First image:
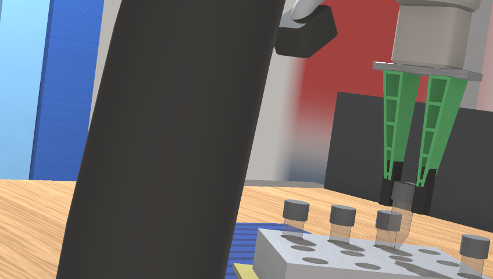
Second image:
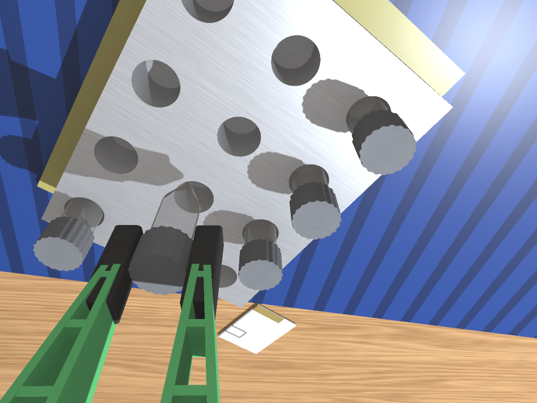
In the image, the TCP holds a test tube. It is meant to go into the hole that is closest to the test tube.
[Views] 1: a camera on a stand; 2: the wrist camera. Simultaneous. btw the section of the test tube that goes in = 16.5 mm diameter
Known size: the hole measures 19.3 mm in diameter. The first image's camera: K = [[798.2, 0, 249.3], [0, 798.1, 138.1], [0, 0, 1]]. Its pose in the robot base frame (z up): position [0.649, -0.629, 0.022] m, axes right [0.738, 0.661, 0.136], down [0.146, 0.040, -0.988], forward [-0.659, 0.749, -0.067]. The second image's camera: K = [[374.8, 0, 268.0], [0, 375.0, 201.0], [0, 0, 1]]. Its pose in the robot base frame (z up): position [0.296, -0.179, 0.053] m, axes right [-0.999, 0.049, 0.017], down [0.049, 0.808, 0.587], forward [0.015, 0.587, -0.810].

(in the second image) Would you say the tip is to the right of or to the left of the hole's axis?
Left
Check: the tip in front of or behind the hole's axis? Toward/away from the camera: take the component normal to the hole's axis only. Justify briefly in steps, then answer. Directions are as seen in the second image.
The second image: tip at (187, 186), hole at (194, 197)
The first image: tip at (394, 250), hole at (401, 258)
Let g be the gap along the axis, d the offset away from the second image's camera, and s the offset to the right in the second image
s ≈ -4.2 mm
In the second image it looks -4.2 mm out along the axis: 0.6 g + 0.8 d + 0.02 s = -4.2
In the first image it looks 5.3 mm out along the axis: 0.98 g + 0.12 d + 0.14 s = 5.3
Solving: g = 7.3 mm, d = -10.6 mm
Final answer: In front
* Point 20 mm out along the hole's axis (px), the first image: (404, 233)
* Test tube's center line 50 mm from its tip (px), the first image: (406, 187)
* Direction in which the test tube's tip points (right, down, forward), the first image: [-0.17, 0.98, 0.07]
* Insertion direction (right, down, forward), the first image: [-0.14, 0.99, 0.07]
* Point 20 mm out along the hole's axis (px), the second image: (187, 223)
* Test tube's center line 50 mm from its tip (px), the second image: (160, 268)
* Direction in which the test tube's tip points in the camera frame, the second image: [0.01, -0.60, 0.80]
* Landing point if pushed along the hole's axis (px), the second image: (189, 177)
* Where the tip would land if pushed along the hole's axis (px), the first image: (393, 259)
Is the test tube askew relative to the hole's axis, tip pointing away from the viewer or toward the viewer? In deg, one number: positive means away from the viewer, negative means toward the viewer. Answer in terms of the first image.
0
